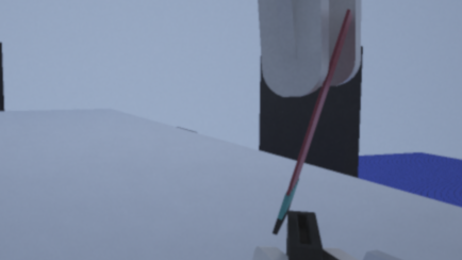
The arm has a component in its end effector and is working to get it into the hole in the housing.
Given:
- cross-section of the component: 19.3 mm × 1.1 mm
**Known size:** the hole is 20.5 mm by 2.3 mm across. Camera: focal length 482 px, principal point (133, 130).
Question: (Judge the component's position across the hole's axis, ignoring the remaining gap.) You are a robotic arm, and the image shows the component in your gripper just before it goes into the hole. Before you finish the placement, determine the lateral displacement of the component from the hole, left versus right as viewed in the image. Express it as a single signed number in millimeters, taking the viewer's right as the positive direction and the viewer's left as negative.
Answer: -5.5 mm

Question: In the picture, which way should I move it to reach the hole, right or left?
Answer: right

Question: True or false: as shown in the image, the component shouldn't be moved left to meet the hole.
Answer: True

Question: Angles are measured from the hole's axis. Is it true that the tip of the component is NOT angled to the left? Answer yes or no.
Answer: no

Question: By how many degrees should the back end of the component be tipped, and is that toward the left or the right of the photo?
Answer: 14.9°, toward the left.

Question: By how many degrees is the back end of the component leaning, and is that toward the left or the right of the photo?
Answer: 14.9°, toward the right.

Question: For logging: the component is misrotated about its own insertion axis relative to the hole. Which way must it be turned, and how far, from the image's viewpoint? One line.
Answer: counterclockwise 8.9 degrees

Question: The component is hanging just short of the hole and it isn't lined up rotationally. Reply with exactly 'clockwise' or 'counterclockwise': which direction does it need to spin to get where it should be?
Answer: counterclockwise

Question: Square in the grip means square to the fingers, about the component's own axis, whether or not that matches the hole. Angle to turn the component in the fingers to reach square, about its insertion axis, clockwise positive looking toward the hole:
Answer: +13.4°
